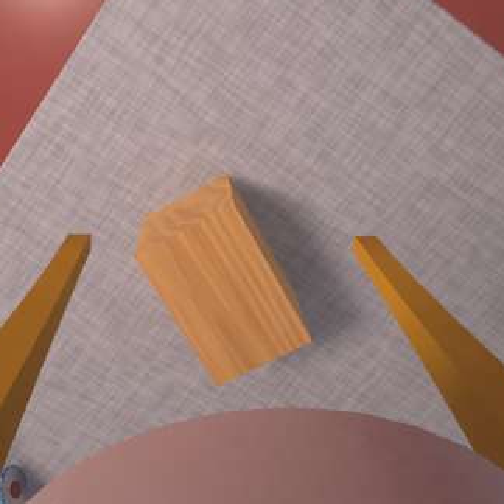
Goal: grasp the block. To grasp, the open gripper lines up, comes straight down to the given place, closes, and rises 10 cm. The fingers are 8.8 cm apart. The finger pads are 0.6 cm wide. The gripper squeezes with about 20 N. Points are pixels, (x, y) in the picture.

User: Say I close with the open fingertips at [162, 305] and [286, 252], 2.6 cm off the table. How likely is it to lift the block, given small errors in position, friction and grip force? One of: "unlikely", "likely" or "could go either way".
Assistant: likely
